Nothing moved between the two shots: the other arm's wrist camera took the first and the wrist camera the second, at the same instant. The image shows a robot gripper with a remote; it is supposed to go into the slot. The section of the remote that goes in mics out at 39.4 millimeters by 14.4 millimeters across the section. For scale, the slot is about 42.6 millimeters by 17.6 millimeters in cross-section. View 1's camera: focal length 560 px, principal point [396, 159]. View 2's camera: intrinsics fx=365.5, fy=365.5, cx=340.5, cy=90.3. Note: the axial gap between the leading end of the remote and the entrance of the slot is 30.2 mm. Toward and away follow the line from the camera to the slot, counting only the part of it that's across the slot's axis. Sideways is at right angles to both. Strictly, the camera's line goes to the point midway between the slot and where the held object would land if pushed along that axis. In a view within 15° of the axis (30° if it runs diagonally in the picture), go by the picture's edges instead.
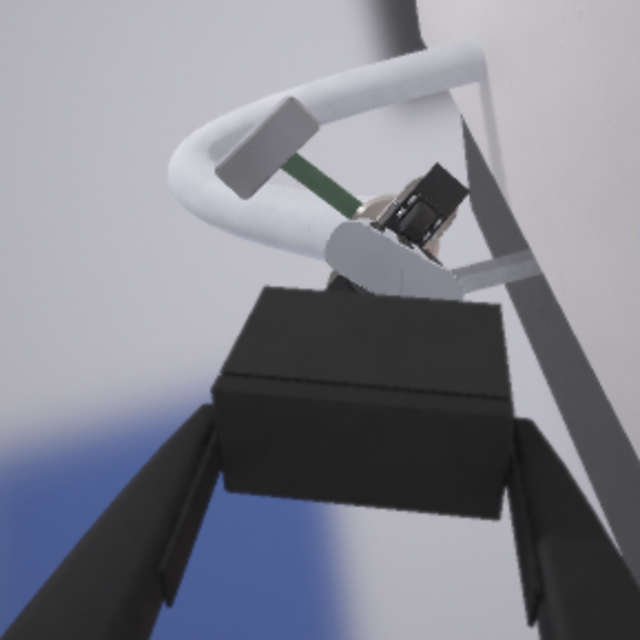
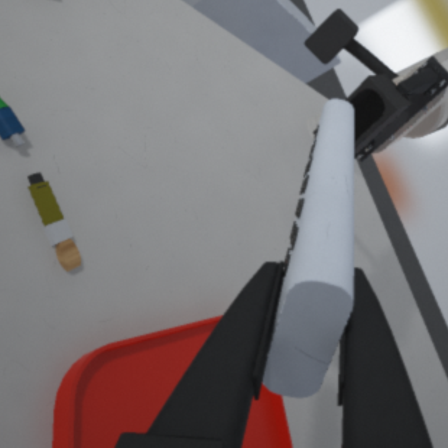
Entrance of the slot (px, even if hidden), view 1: [380, 339]
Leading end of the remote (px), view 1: [393, 272]
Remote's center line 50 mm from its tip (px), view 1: [392, 258]
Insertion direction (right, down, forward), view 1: [-0.09, 0.38, -0.92]
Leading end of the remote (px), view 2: [330, 137]
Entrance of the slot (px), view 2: [352, 121]
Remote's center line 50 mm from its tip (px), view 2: [321, 207]
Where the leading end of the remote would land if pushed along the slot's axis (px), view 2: [356, 126]
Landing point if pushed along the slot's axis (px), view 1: [380, 353]

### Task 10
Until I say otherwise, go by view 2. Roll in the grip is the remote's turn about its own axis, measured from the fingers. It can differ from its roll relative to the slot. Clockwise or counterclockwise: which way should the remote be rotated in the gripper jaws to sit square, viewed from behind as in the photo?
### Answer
Counterclockwise

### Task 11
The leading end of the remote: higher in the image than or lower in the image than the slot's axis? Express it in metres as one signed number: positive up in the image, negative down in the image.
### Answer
-0.0034

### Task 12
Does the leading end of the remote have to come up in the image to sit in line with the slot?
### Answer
Yes

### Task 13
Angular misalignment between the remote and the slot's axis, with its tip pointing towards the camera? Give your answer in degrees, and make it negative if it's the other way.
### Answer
-16

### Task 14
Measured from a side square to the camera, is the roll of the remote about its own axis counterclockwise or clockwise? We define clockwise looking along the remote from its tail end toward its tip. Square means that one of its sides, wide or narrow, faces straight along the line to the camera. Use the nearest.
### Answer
Clockwise

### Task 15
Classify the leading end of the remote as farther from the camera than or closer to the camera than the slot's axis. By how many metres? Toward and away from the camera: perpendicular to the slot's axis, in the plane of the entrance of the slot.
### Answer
Closer, 0.0013 m

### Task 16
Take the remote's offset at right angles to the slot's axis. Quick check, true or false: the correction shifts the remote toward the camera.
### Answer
False

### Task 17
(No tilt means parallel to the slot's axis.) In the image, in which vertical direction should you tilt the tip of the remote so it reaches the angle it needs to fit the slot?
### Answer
Down

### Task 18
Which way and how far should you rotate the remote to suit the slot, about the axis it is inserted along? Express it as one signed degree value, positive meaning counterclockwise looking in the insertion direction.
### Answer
-26°

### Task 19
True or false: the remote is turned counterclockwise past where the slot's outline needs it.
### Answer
True

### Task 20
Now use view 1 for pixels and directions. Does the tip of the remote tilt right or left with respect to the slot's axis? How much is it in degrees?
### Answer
Right, 1°

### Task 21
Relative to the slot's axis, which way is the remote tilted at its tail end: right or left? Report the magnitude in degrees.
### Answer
Left, 1°
